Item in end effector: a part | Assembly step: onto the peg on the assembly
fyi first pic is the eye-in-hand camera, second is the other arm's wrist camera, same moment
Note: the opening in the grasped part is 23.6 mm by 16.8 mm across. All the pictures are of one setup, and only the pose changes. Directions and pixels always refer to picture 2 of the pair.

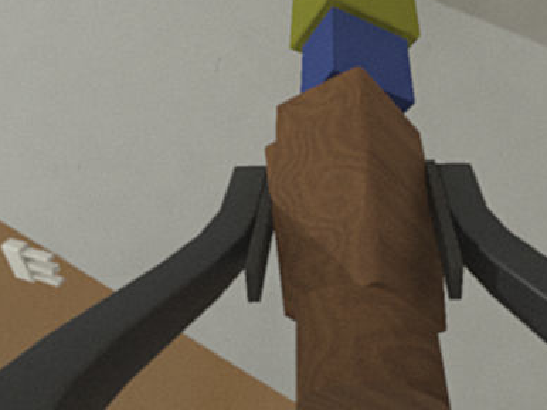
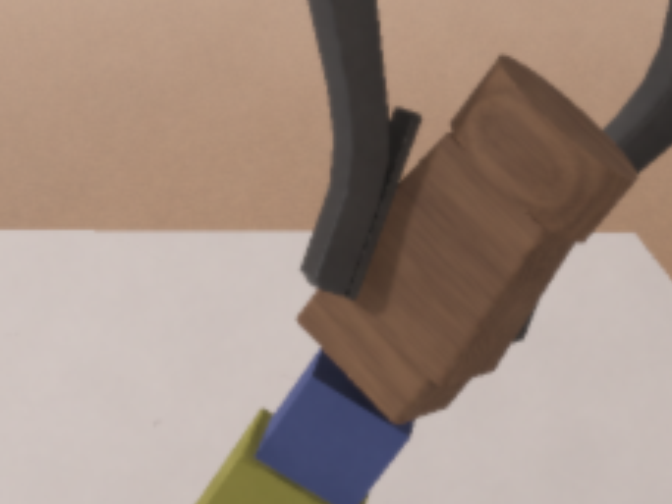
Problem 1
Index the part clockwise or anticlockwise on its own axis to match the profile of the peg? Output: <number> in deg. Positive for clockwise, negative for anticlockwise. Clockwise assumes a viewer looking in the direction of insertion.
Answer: -27.2
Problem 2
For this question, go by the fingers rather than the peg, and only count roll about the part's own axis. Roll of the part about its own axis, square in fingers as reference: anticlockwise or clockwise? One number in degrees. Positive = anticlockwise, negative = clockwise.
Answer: 31.1
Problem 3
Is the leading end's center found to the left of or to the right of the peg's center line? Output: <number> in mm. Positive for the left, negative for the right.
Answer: 1.9
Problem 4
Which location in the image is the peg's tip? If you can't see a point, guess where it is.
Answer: (367,387)
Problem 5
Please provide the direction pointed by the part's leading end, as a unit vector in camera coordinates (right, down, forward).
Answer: [-0.58, 0.68, 0.46]
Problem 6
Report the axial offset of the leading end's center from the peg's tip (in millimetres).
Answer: 5.2

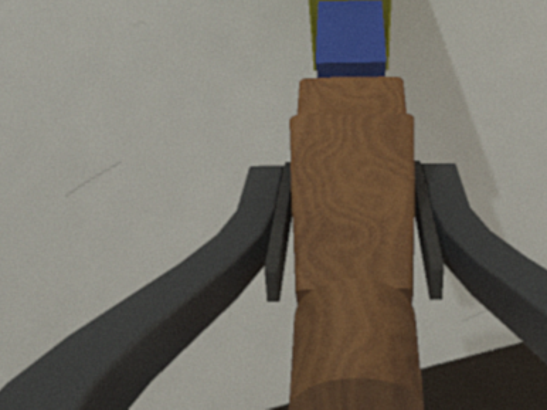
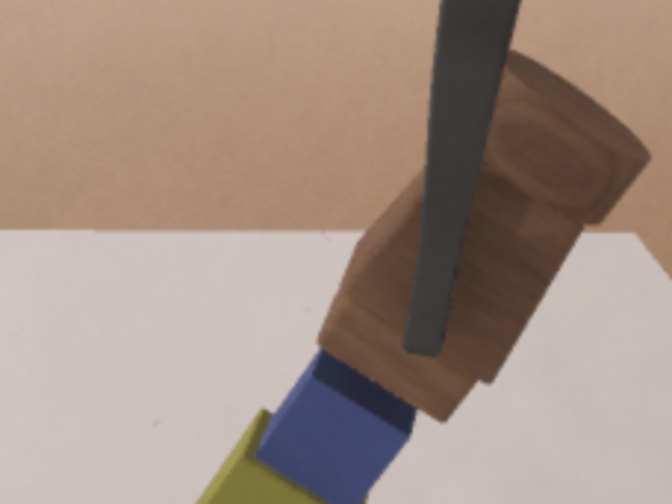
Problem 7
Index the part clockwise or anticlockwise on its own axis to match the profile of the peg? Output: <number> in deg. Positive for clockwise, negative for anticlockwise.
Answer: 0.0
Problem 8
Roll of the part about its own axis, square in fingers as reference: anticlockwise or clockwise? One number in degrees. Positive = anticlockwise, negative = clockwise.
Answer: 0.0
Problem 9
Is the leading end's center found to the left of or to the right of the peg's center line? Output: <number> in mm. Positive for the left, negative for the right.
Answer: 0.0
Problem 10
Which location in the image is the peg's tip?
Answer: (367,387)
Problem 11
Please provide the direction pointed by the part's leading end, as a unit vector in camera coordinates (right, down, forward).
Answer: [-0.54, 0.69, 0.48]
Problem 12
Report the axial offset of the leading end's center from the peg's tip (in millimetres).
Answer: 8.0
